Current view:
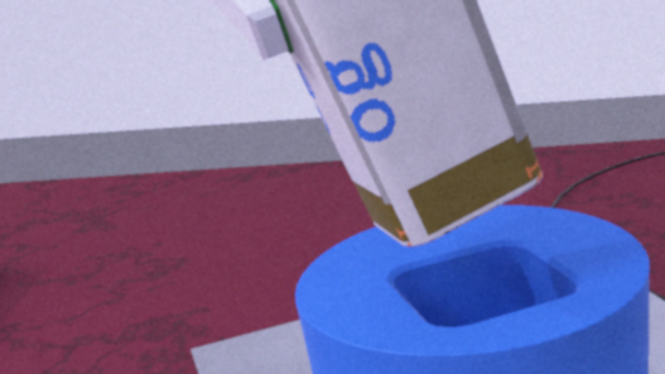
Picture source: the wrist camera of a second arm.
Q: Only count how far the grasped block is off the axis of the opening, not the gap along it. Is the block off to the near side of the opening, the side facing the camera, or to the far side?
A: near
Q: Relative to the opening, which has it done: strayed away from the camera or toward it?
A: toward
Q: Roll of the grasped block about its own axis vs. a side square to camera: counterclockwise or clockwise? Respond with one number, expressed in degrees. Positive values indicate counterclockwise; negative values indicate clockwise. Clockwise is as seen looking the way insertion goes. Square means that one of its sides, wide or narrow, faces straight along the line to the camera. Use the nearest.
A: +14
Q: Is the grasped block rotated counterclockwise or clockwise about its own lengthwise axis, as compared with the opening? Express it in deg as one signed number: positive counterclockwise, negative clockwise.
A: -1
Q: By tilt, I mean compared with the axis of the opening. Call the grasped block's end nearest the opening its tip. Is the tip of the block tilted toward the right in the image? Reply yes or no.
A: yes
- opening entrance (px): (482, 278)
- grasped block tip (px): (456, 201)
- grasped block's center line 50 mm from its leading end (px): (384, 37)
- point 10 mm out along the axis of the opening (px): (479, 250)
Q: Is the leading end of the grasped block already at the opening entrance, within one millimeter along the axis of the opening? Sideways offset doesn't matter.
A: no
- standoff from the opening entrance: 29 mm
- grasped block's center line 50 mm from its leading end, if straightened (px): (435, 25)
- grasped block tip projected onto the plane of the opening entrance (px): (466, 288)
